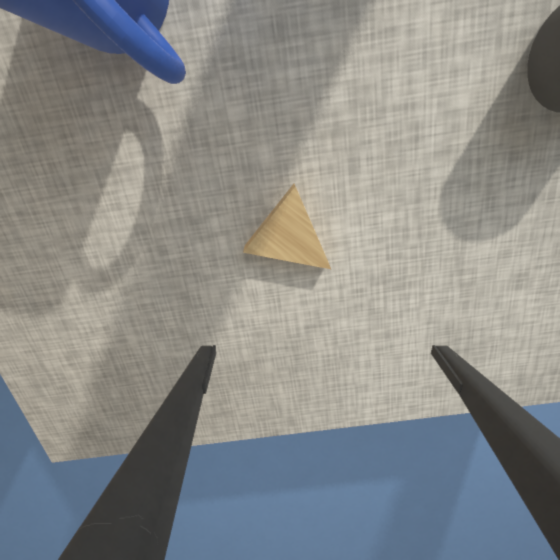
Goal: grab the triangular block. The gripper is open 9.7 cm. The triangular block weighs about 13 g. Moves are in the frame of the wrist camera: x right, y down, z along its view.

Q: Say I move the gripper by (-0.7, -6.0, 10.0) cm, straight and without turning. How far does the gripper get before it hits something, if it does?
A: About 10.2 cm

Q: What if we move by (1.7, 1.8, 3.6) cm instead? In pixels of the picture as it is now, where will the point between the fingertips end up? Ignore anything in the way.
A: (347, 368)

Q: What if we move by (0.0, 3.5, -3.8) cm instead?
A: (338, 473)
